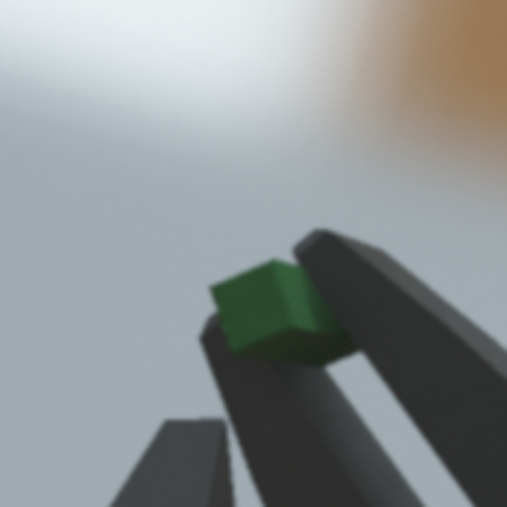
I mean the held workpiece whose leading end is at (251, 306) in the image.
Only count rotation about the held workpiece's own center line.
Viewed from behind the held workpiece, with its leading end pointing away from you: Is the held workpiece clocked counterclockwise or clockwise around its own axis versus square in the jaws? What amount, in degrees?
17 deg counterclockwise

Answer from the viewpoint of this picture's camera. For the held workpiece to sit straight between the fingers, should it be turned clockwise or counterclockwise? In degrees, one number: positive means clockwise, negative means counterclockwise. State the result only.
-17

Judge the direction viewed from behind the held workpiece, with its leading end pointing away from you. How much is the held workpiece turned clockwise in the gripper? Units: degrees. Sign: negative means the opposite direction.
-17
